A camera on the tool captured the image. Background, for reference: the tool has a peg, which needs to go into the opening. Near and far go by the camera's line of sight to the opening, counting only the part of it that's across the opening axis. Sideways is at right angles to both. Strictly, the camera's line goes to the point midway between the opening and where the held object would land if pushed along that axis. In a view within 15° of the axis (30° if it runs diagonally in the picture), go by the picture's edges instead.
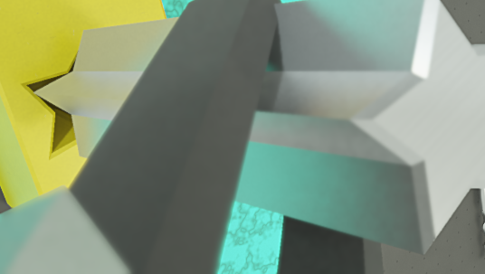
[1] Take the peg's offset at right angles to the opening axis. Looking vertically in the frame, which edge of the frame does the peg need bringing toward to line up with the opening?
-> The bottom edge

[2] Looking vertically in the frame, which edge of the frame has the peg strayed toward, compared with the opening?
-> The top edge

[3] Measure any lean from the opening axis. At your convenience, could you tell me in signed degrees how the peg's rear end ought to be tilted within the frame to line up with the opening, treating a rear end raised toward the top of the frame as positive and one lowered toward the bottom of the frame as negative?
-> -6°

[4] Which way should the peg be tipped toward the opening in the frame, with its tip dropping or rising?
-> rising

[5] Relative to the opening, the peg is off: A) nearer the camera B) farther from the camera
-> A

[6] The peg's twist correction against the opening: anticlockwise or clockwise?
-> The twist correction is clockwise.

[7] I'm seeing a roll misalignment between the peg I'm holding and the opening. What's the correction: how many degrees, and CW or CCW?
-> 13° CW

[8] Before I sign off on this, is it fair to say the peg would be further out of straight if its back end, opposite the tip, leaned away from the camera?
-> No

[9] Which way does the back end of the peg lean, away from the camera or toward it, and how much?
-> Toward the camera, 7 degrees.

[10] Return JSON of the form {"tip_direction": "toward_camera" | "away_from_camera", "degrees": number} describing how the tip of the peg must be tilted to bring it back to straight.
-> {"tip_direction": "toward_camera", "degrees": 7}
